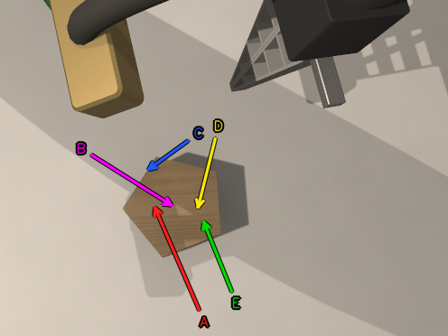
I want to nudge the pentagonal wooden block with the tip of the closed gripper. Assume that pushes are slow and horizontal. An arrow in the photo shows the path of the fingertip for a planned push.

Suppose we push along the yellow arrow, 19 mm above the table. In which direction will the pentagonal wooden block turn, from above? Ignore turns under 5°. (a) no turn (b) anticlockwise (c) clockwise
c
